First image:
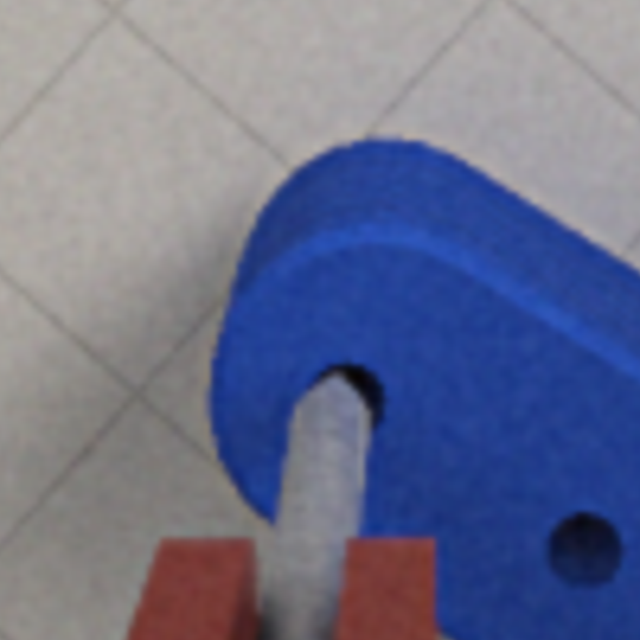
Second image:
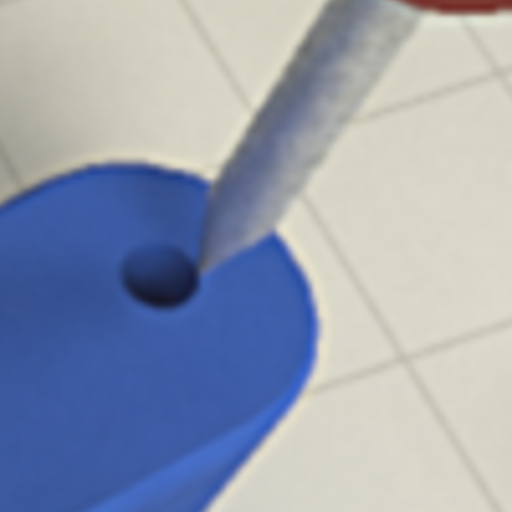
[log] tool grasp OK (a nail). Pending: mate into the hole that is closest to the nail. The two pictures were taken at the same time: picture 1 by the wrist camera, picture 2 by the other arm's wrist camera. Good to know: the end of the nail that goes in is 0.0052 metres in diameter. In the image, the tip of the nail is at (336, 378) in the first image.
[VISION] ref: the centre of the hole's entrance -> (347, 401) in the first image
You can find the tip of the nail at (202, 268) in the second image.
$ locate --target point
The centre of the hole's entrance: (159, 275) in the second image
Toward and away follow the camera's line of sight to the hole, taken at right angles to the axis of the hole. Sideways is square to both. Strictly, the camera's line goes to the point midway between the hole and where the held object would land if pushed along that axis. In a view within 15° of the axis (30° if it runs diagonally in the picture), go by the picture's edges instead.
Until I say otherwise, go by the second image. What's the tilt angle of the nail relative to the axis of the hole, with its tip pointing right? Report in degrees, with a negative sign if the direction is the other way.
0
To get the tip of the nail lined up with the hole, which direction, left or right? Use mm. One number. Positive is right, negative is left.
-2
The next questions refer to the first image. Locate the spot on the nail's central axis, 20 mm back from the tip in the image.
(321, 500)
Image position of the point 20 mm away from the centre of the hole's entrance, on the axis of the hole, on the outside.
(333, 525)
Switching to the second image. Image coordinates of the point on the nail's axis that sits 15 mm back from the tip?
(288, 138)
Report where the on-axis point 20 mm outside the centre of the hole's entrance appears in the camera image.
(271, 99)
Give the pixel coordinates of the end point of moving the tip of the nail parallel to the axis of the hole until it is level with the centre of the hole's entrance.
(194, 281)
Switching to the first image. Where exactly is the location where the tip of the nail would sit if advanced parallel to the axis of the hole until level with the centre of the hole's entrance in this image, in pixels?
(337, 369)
